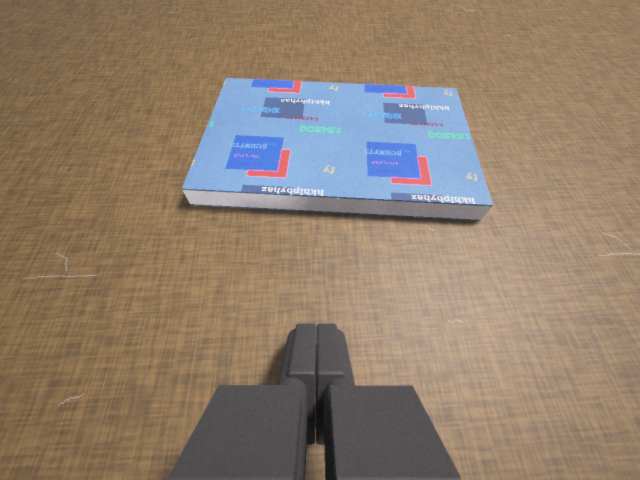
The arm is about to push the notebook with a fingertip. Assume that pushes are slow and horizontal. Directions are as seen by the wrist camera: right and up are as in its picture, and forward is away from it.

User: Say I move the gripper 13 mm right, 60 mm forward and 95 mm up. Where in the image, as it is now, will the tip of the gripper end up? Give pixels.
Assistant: (341, 144)

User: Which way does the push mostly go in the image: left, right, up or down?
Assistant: up

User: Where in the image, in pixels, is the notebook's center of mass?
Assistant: (337, 140)

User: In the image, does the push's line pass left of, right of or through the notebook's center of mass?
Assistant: Through it

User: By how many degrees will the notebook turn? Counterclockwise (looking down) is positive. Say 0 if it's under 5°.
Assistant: 0
